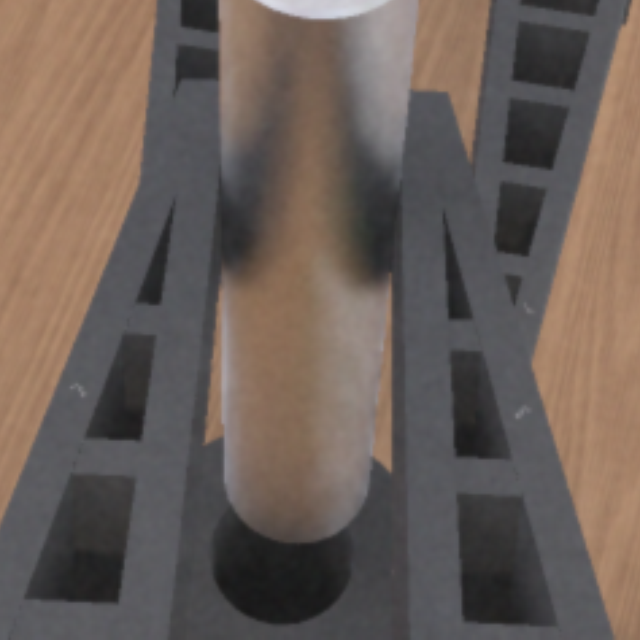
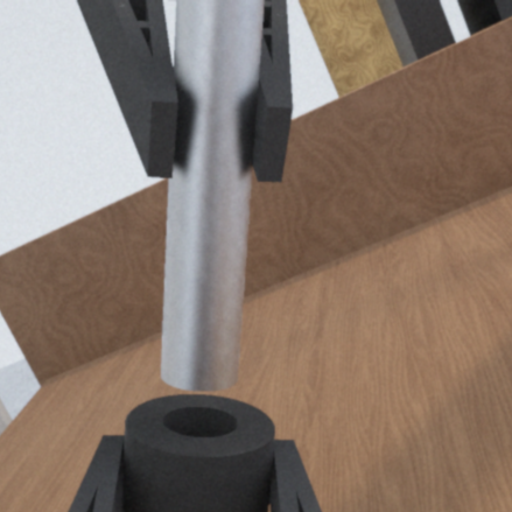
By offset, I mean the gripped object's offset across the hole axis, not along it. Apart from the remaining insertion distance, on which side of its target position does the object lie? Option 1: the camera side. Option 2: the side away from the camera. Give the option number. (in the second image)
1
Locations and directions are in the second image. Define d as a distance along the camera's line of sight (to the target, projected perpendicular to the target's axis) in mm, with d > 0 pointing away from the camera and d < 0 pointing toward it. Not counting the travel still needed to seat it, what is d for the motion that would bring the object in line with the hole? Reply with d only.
3.4
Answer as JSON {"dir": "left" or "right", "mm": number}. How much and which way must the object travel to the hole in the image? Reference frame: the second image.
{"dir": "right", "mm": 0.6}
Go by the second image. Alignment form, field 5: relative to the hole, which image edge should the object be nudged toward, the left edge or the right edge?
Right edge
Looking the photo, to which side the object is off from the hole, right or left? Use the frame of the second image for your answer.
Left
